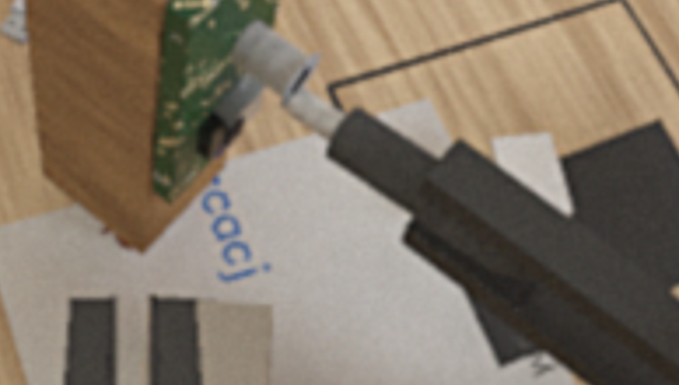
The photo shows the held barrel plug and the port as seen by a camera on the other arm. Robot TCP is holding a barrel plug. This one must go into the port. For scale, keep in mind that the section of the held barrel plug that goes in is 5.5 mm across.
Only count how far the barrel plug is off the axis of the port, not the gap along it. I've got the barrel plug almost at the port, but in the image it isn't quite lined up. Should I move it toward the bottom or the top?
top
